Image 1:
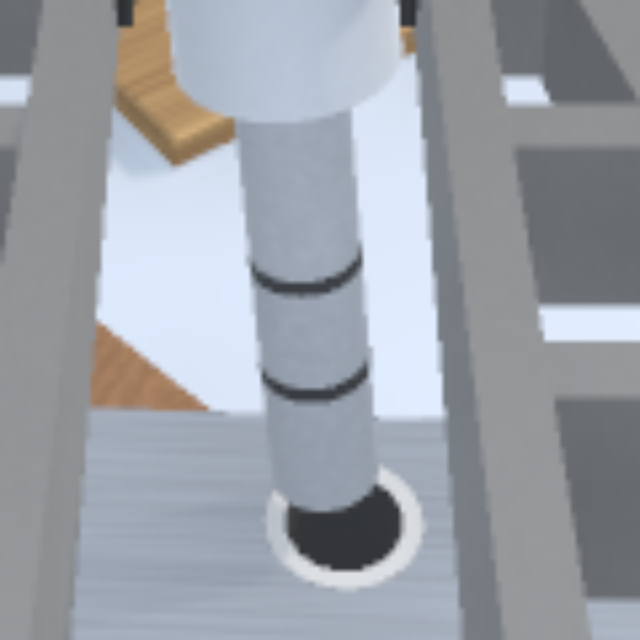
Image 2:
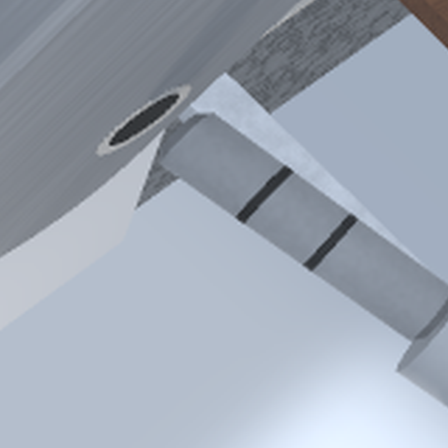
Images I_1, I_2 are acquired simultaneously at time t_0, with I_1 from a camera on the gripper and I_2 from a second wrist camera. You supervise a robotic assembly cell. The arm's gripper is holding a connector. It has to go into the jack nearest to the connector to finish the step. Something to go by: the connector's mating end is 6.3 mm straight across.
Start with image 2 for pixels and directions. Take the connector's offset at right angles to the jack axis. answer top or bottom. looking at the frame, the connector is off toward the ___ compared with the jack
top
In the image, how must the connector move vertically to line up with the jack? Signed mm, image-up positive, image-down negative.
-1.2 mm
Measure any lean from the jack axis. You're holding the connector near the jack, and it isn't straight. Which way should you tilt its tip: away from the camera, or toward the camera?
away
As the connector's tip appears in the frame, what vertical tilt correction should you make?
Tip tilted up
